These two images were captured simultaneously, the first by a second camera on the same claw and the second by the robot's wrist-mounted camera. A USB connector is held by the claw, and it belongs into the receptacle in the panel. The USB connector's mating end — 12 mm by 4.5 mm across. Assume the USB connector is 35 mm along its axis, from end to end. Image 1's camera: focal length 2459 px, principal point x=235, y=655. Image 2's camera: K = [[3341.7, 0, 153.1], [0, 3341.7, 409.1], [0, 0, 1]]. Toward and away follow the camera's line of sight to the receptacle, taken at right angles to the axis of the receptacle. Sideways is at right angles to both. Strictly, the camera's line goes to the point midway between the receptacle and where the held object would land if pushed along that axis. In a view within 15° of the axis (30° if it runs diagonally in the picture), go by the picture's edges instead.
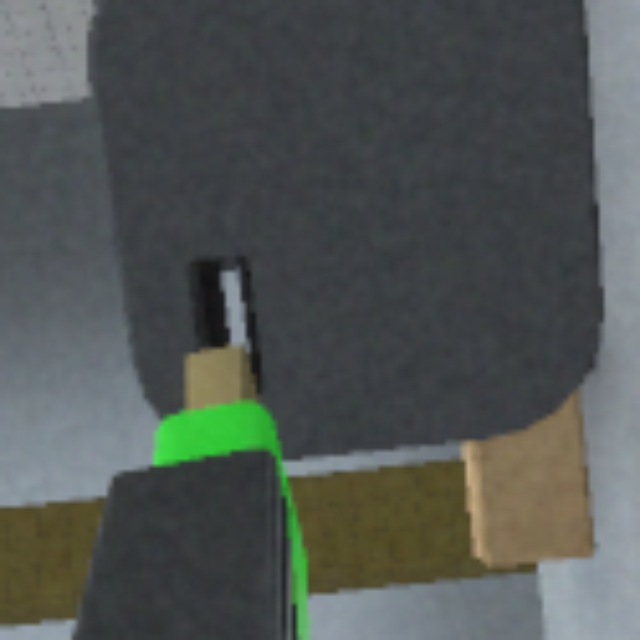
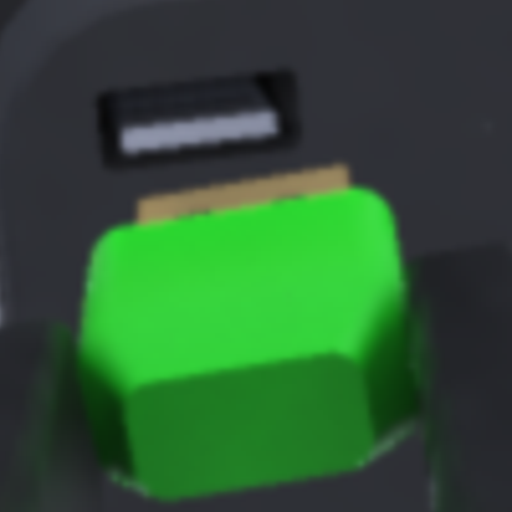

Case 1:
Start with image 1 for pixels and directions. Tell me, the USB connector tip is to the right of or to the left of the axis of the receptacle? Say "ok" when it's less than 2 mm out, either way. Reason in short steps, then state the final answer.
Tip at x=232, y=414, receptacle at x=226, y=329
Gap along the axis ≈ 19.7 mm
Pushed straight in, it lands at x=238, y=326
Its miss has a component of 11.9 px to the right
Scale that way ≈ 11.82 px/mm
Offset = 11.9 / 11.82 = 1.0 mm
Answer: ok
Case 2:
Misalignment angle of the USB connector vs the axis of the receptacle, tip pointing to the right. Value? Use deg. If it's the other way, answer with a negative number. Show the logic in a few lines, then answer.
Tip at x=232, y=414
10 mm back along its center line: x=232, y=482
If it were straight, that would be at x=229, y=465
The difference has a component of 4.3 px to the right
At about 13.51 px/mm, that's 4.3 / 13.51 = 0.3 mm
Its tail end leans asin(0.3 / 10) = 2° that way, so its tip points to the left
Answer: -2
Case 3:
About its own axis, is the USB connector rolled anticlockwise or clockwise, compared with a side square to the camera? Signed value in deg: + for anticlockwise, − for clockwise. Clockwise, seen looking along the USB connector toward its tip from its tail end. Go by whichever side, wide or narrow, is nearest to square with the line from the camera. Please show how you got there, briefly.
Across its tip, its midline runs from x=204, y=419 to x=260, y=408
Square to the camera, that would run from x=203, y=414 to x=261, y=414
So it's rolled about 12° anticlockwise
Answer: 12
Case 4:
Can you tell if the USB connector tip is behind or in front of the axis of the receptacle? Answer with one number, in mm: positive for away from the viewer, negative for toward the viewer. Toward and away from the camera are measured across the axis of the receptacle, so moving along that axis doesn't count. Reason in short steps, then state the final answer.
Image 1: tip at x=232, y=414, receptacle at x=226, y=329
Image 2: tip at x=248, y=219, receptacle at x=199, y=120
Let g be the gap along the axis, d the offset away from image 1's camera, and s the offset to the right in image 1
s ≈ 1.0 mm
In image 1 it looks 6.5 mm out along the axis: 0.34 g + 0.94 d - 0.01 s = 6.5
In image 2 it looks 6.2 mm out along the axis: 0.27 g - 0.55 d + 0.79 s = 6.2
Solving: g = 19.7 mm, d = -0.2 mm
Answer: -0.2
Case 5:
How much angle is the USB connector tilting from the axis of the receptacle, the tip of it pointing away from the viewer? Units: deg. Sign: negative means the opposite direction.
-8
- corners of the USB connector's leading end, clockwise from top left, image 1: x=186, y=352, x=244, y=341, x=276, y=473, x=221, y=483
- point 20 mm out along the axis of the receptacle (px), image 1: x=219, y=418
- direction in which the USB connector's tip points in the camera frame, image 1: [0.00, -0.59, 0.81]
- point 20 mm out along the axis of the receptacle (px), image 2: x=246, y=203
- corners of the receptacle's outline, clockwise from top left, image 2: x=94, y=92, x=296, y=67, x=303, y=148, x=102, y=173
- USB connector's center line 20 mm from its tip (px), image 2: x=248, y=329
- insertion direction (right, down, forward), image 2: [-0.12, -0.32, 0.94]
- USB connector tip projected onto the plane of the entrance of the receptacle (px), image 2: x=202, y=136
